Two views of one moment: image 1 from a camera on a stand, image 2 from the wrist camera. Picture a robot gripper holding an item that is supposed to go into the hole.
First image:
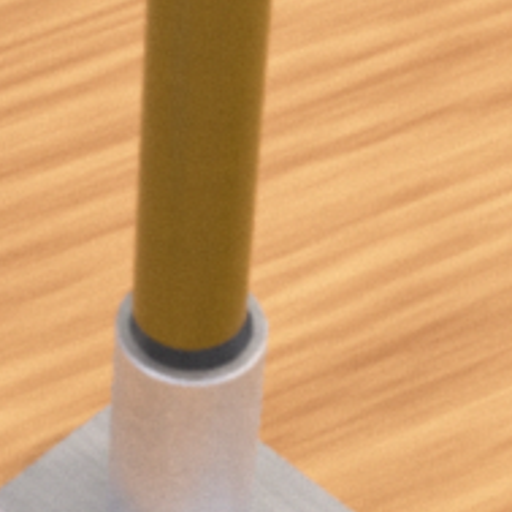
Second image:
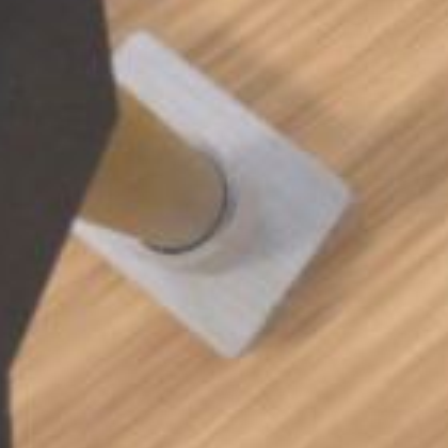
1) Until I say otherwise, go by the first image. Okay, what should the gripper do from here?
It's lined up and straight, so guide it straight in.
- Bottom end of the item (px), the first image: (189, 305)
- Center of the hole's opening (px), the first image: (191, 324)
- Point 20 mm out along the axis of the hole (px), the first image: (199, 212)
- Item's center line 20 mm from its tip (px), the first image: (196, 191)
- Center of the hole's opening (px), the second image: (175, 199)
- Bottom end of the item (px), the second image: (174, 196)
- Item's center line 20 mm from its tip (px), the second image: (151, 183)
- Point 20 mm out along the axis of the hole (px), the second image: (152, 185)
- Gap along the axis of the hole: 3 mm
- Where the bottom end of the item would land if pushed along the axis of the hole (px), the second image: (178, 198)
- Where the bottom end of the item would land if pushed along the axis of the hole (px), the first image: (188, 323)
